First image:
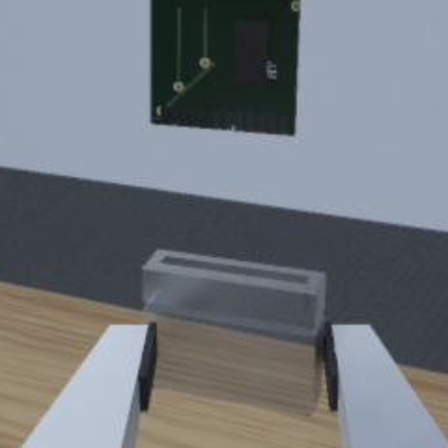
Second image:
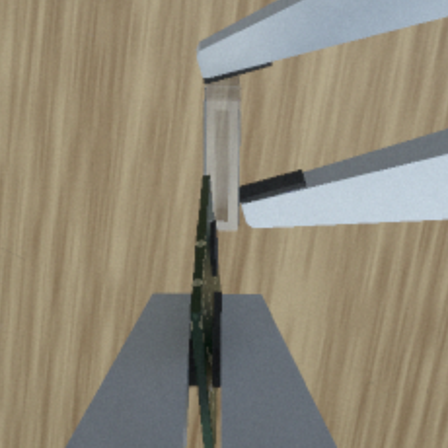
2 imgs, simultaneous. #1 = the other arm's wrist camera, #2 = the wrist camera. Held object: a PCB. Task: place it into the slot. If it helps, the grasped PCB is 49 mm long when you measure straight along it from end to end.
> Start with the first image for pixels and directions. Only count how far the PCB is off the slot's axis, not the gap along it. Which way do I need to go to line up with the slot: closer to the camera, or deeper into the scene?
Closer to the camera.
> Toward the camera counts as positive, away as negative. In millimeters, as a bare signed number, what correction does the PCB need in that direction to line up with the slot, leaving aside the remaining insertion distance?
3
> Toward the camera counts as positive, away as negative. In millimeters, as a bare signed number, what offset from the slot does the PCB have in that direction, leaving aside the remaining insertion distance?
-3
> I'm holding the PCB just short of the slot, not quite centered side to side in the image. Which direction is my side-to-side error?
Leftward.
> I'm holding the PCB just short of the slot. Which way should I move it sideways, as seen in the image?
Right.
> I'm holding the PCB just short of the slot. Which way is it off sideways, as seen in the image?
Left.
